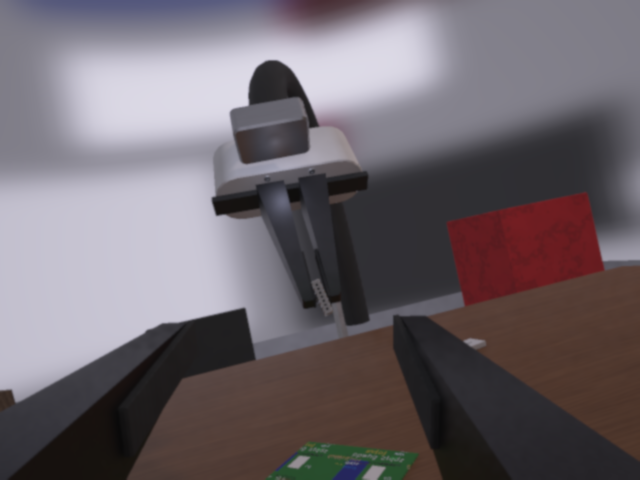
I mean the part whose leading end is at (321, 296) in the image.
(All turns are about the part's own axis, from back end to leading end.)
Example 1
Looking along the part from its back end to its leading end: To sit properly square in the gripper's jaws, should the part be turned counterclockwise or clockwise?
Counterclockwise

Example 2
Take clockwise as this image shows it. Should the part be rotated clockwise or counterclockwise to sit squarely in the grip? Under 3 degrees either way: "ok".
Clockwise

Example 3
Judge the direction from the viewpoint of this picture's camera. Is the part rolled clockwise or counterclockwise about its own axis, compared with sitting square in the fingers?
Counterclockwise
